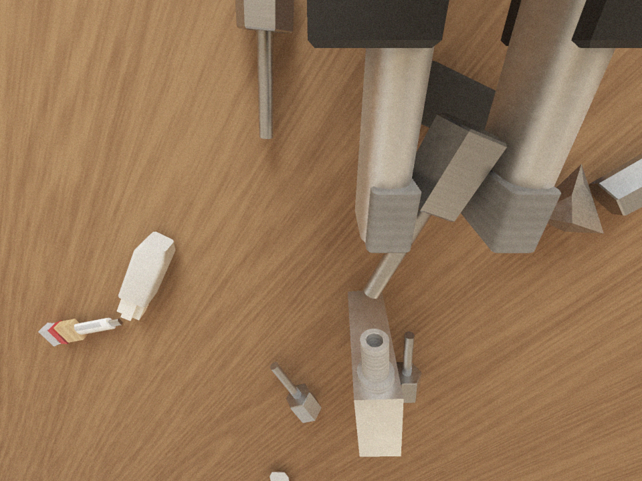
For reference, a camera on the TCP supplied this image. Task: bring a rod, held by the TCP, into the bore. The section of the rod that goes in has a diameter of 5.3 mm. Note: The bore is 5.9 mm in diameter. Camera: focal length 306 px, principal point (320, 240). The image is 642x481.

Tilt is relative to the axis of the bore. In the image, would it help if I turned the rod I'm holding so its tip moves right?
Yes
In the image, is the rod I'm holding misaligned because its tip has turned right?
No
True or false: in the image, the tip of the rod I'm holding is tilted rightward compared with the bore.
False
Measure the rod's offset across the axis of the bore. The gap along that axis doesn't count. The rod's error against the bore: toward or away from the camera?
Toward
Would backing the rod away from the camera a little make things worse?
No
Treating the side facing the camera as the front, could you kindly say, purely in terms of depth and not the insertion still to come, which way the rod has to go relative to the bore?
Toward the back
